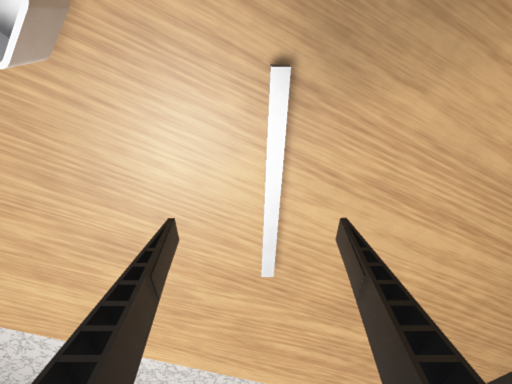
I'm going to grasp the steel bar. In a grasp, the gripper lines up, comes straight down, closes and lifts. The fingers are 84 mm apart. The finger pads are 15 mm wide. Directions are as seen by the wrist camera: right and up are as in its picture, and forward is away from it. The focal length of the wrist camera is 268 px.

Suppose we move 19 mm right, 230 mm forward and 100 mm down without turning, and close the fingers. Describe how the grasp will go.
The fingers miss it, and close on air.
